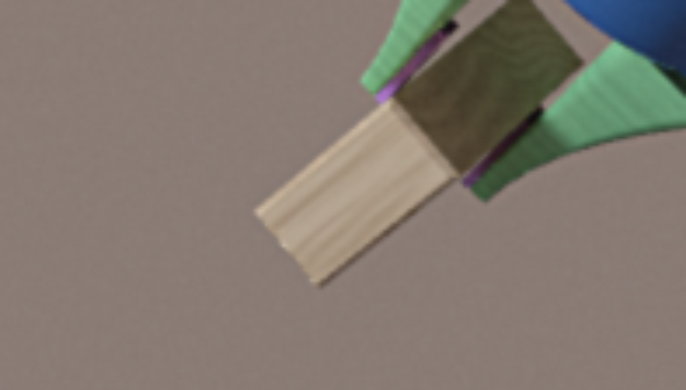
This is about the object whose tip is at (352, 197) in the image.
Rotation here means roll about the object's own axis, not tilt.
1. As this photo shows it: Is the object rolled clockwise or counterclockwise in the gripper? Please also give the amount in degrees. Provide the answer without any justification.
6° clockwise
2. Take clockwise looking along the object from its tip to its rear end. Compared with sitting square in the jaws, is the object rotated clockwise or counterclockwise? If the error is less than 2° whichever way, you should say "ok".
Clockwise
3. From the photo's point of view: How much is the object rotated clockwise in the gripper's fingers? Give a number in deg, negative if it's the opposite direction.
6
